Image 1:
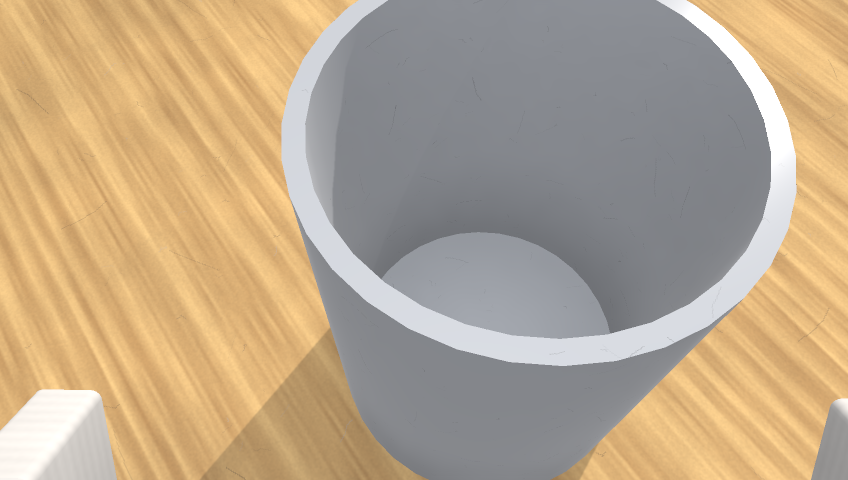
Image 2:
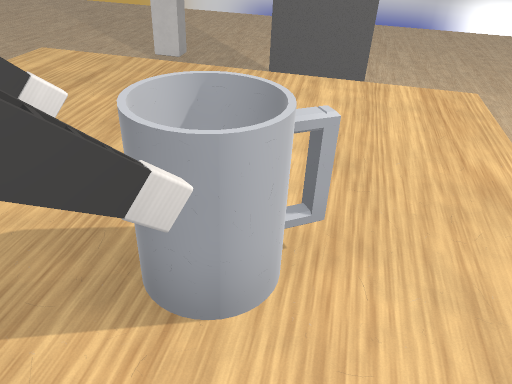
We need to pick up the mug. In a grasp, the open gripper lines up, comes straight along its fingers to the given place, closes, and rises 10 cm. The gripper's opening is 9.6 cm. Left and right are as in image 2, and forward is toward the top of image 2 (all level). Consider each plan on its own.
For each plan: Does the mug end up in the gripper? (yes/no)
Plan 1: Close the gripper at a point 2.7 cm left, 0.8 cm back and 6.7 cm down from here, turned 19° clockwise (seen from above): no
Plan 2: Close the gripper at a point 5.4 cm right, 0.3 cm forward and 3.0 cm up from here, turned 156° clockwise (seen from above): no
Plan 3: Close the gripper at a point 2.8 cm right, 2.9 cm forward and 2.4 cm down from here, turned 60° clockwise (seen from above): yes
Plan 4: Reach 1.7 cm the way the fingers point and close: no
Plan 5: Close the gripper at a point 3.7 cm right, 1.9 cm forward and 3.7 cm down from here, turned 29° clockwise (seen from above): yes
